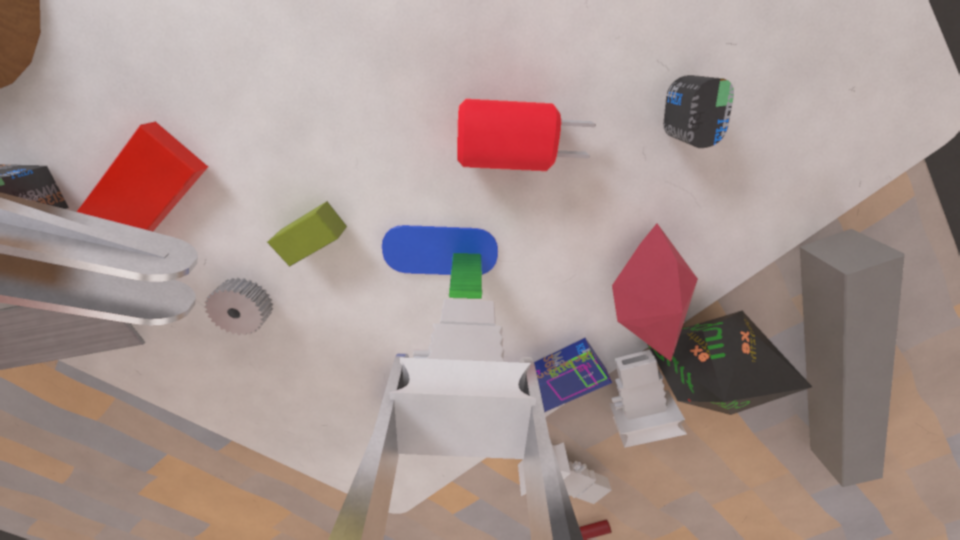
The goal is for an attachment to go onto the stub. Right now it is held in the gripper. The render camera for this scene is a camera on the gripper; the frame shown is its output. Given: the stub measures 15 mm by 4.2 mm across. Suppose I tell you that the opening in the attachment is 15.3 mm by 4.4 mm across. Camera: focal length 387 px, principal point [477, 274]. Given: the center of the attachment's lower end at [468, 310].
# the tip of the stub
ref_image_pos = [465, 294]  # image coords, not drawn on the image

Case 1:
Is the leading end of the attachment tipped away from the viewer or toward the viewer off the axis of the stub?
away
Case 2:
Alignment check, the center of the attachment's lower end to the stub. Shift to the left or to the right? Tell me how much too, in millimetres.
left, 1.7 mm
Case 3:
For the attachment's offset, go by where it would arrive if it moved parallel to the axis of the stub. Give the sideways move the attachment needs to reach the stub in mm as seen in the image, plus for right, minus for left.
-1.7 mm
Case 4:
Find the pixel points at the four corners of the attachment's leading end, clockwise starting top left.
[443, 298], [494, 300], [493, 321], [443, 319]
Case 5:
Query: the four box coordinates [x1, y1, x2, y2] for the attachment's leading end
[443, 298, 494, 321]
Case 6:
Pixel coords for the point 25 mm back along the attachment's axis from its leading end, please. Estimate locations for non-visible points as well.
[466, 347]
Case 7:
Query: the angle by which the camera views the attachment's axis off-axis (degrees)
33 deg
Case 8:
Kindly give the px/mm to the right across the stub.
2.2
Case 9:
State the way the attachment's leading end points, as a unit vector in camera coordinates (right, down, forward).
[0.01, -0.46, 0.89]
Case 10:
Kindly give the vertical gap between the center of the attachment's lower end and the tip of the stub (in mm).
11.9 mm
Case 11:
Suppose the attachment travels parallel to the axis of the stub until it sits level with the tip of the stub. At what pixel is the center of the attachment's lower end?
[469, 294]
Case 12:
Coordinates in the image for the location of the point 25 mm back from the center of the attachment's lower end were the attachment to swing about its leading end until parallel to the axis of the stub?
[467, 349]
